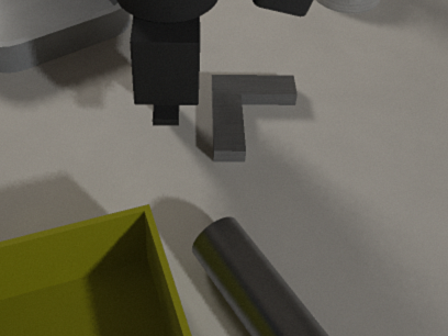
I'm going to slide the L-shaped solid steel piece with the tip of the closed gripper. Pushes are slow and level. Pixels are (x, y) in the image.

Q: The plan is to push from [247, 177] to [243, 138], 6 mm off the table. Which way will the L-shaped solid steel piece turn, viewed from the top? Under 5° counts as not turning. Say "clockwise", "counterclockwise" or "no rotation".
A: no rotation

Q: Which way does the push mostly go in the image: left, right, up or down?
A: up
